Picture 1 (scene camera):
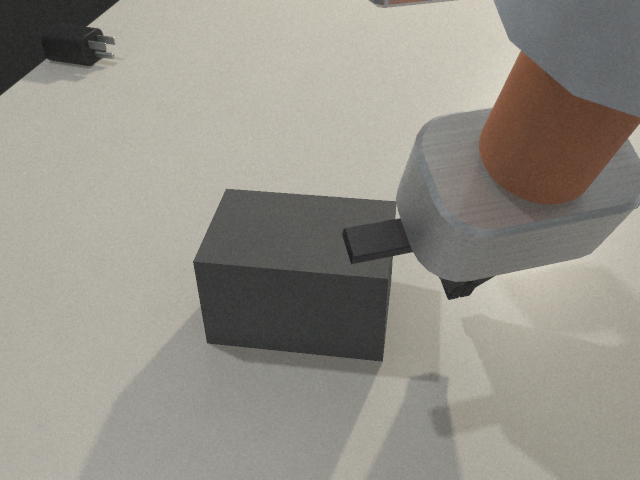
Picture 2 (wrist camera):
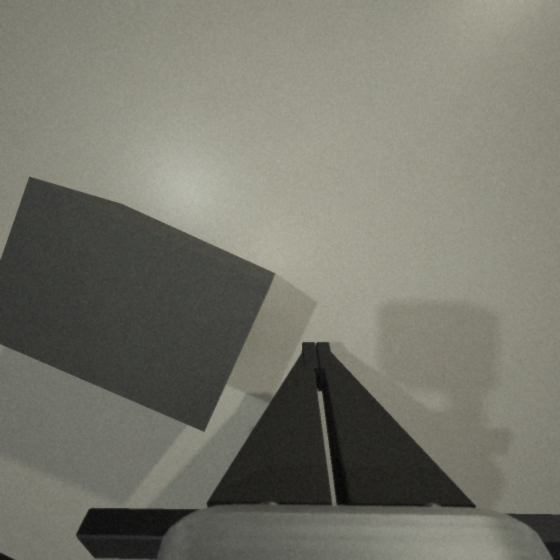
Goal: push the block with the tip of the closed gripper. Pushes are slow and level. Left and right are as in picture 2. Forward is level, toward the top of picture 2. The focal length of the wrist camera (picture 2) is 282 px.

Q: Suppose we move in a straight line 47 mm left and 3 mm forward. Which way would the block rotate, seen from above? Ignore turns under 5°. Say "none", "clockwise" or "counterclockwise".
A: clockwise
